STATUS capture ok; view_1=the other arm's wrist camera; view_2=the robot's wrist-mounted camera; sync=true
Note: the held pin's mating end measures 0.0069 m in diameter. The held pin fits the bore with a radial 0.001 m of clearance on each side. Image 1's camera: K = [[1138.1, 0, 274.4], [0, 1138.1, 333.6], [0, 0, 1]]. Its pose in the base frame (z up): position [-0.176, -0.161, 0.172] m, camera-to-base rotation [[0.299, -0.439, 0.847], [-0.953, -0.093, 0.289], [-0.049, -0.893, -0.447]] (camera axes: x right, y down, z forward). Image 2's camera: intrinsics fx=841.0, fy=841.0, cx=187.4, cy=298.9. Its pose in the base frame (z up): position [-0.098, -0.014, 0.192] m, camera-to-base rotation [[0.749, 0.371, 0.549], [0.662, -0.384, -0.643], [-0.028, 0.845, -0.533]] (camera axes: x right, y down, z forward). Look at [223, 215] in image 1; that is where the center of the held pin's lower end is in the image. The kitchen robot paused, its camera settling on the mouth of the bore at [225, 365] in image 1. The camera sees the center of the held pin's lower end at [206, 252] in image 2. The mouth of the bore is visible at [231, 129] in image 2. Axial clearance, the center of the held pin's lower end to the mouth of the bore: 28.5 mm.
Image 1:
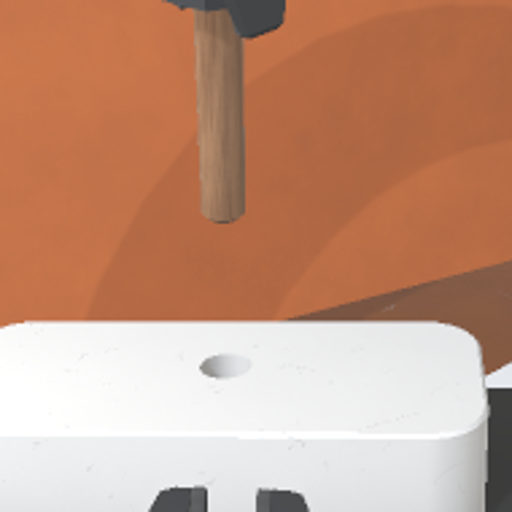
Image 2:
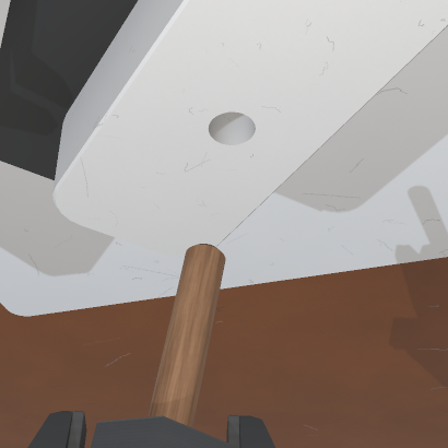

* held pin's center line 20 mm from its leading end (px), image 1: [220, 95]
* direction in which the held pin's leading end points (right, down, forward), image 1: [0.00, 0.82, 0.57]
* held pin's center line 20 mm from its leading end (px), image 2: [185, 353]
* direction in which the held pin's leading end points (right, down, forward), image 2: [0.18, -0.82, 0.54]
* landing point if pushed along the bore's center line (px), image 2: [208, 128]
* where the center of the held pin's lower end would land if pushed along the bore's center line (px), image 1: [235, 376]
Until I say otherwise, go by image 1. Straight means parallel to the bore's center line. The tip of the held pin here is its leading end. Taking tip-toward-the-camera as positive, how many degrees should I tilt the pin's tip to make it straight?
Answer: 9 degrees
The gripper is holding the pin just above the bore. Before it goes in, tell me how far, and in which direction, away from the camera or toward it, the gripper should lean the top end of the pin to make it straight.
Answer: 9 degrees, away from the camera
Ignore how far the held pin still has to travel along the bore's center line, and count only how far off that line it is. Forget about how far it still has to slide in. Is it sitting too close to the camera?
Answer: Yes
